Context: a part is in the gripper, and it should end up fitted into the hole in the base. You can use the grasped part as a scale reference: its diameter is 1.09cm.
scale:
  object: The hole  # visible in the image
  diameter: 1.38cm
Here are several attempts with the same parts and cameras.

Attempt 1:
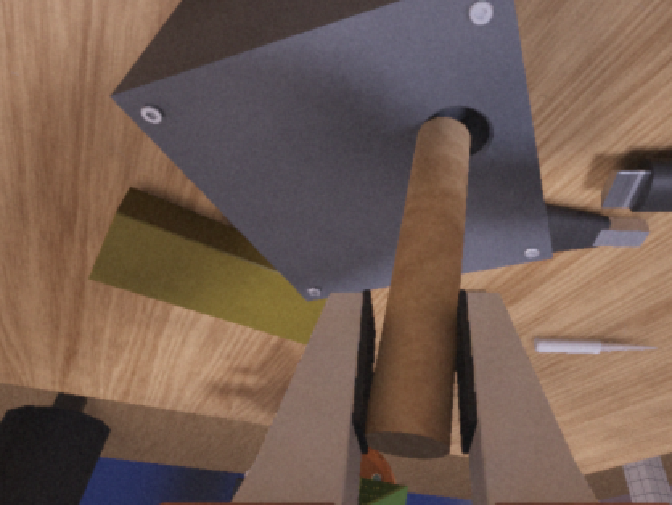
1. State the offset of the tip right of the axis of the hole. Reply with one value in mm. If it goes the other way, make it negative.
-2.6
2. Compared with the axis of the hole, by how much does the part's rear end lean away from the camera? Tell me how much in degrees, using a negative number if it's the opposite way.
-1
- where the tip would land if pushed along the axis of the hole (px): [443, 136]

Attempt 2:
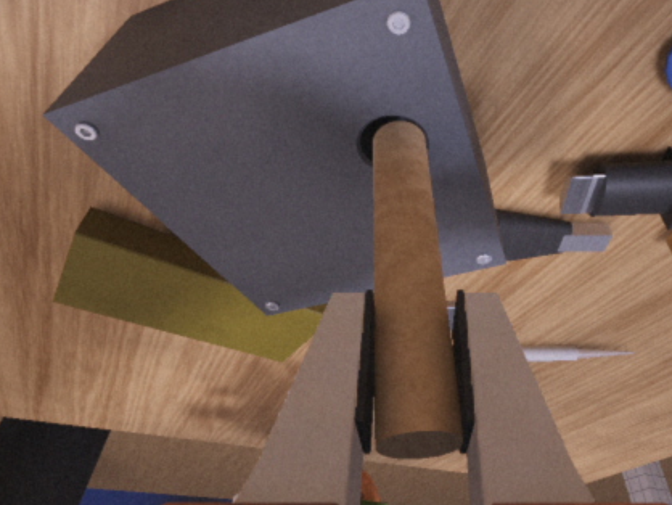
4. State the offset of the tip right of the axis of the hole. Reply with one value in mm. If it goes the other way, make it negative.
1.3
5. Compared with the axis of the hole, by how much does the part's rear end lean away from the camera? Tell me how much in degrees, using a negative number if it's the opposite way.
0
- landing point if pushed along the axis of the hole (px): [399, 142]

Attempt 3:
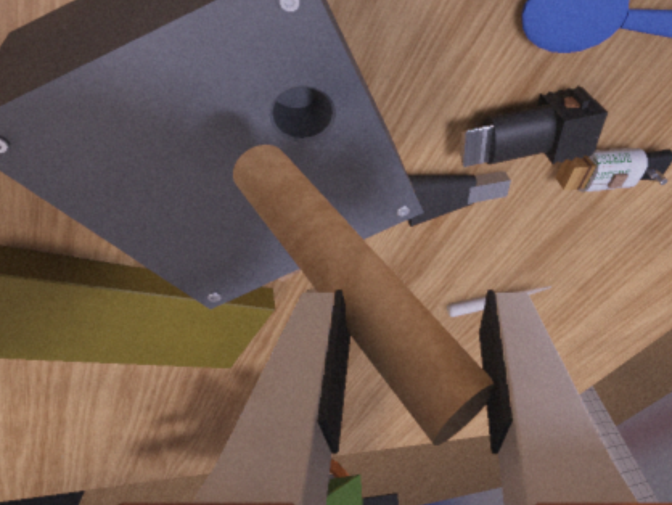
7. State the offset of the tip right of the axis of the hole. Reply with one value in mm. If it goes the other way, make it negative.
-10.6
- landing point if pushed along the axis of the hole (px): [254, 109]
